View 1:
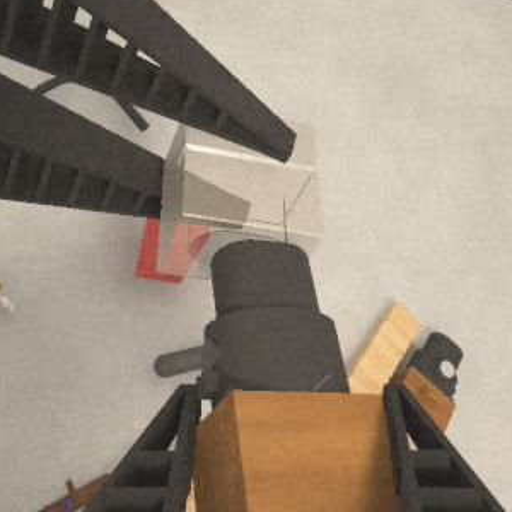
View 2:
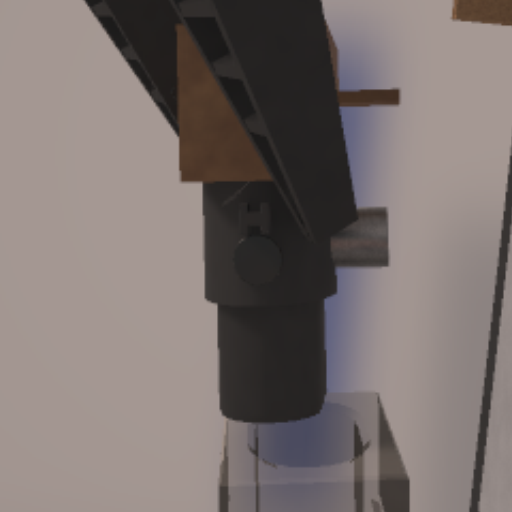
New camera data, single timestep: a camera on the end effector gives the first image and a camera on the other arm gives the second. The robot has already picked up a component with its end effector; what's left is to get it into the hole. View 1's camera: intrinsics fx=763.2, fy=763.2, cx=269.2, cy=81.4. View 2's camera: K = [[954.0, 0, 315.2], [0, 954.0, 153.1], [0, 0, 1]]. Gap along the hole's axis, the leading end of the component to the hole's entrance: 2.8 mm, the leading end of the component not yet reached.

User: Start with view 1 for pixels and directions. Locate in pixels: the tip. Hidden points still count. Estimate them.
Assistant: (258, 258)
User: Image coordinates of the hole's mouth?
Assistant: (238, 255)
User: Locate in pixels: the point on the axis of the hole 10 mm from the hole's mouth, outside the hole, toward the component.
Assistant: (238, 298)
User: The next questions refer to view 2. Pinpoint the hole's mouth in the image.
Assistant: (307, 431)
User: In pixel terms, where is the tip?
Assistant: (274, 404)
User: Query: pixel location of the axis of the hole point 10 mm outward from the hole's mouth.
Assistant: (306, 360)
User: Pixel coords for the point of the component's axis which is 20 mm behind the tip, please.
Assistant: (271, 262)
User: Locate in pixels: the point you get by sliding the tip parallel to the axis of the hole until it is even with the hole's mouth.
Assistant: (275, 424)
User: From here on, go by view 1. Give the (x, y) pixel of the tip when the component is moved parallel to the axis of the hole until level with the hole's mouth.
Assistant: (258, 246)
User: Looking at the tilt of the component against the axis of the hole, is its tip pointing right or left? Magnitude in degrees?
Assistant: 7.0° left
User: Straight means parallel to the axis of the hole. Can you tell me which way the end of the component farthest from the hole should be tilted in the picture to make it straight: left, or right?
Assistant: Left
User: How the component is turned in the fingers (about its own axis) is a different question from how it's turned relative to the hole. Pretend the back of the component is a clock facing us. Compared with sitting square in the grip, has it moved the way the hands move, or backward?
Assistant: It has moved the way the hands move, 28.4°.
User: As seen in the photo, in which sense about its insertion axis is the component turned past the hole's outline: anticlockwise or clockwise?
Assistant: clockwise
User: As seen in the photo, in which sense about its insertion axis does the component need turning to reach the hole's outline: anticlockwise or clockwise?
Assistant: anticlockwise
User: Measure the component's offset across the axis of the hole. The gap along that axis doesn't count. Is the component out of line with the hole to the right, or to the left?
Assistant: right
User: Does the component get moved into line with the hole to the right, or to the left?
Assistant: left
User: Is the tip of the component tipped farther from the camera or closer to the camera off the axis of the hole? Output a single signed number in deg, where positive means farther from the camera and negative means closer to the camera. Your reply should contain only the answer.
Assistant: -2.1
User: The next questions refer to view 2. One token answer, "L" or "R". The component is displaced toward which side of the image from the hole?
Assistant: L
